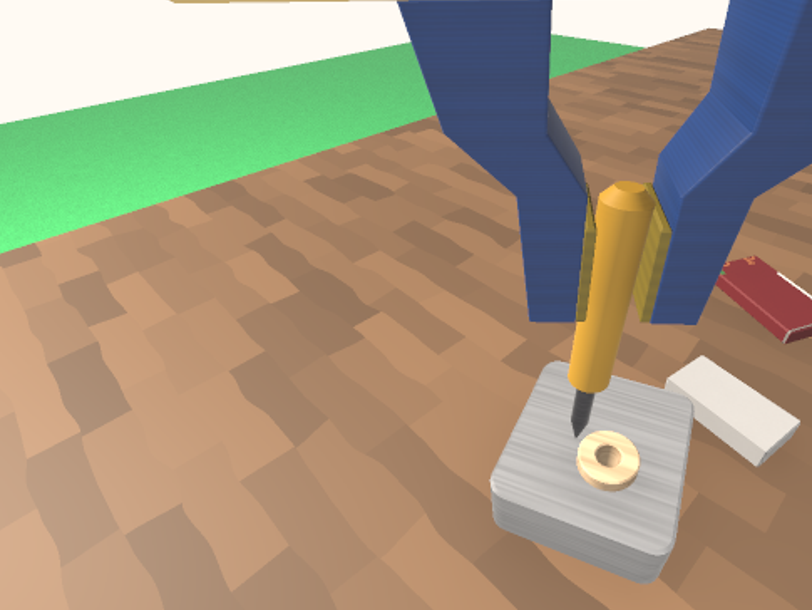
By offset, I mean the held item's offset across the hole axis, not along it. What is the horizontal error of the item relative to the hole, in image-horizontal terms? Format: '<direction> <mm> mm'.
left 8 mm
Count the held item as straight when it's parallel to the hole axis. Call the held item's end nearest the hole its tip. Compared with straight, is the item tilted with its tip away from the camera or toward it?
It's tilted with its tip toward the camera.
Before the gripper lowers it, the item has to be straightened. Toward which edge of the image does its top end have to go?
Left
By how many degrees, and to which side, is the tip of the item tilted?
3° to the left
